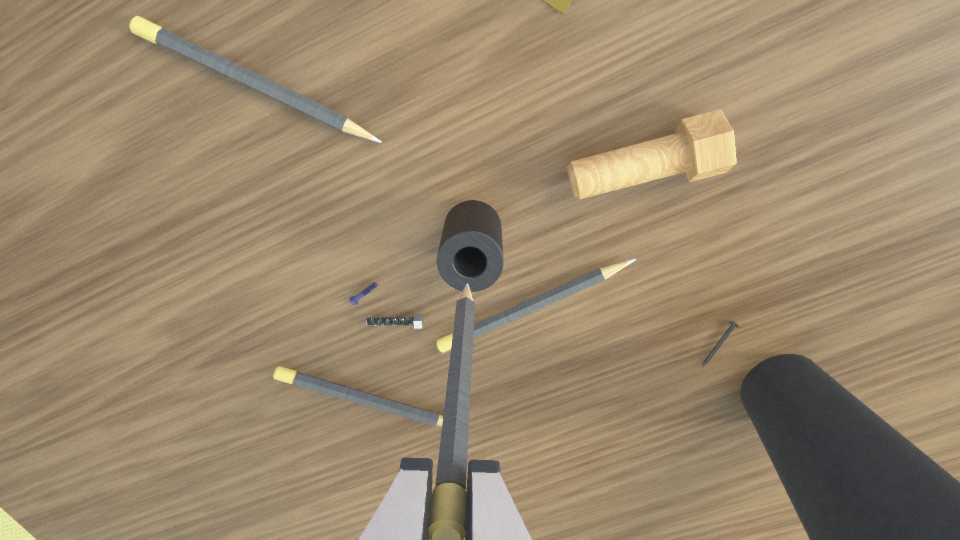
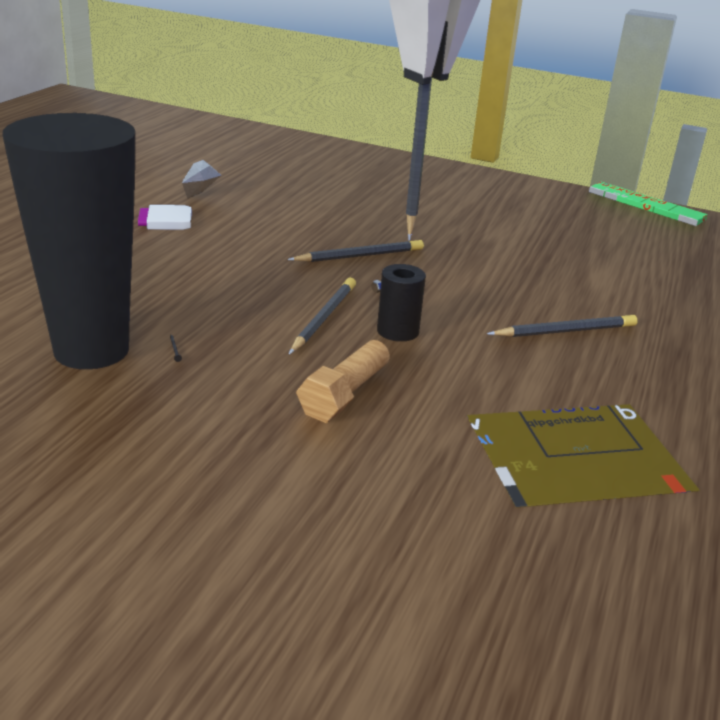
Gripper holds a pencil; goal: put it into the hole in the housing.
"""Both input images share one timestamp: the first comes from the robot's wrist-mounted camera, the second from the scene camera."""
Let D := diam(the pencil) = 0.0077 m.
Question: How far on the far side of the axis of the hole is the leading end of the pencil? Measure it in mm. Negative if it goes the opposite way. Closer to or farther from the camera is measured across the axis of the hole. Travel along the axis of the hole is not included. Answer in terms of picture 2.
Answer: -0.5

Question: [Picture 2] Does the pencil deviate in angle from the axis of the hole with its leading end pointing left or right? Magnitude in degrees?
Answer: 0°

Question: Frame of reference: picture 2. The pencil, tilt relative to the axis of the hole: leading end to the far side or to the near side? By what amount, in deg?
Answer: 0°
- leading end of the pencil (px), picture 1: (467, 284)
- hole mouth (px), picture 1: (470, 262)
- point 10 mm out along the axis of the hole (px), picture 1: (469, 272)
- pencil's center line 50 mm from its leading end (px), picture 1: (461, 355)
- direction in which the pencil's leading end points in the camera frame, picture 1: [0.02, -0.42, 0.91]
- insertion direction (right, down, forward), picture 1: [0.01, -0.42, 0.91]
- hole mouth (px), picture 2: (404, 273)
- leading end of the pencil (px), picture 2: (409, 240)
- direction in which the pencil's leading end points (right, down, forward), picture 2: [-0.07, 0.86, 0.51]
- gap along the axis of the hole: 23.8 mm
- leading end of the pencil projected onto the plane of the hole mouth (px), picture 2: (405, 273)
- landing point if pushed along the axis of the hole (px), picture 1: (469, 260)
